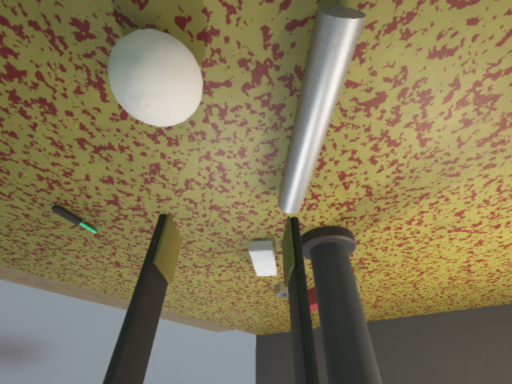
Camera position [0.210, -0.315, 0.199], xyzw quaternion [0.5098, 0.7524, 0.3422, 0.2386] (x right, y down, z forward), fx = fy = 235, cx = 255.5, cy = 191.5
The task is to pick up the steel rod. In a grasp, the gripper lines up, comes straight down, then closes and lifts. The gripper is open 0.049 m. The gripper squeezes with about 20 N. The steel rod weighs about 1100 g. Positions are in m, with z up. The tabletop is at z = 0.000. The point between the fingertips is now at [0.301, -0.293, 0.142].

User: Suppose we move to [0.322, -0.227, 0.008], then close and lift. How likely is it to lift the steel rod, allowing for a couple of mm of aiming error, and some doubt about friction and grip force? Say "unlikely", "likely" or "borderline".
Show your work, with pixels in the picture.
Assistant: Open fingertips: [275, 134] and [326, 135]
Their height above the table: 0.008 m
Way in: clear.
The fingers overlap it by 0.022 m from their tips.
Width at the pads: 0.030 m
Once gripped, the pads press on it head-on.
Weight: about 1100 g
Center of mass: [306, 139], 0.000 m horizontally from the middle of where it's gripped
The pads can hold that.
Answer: likely
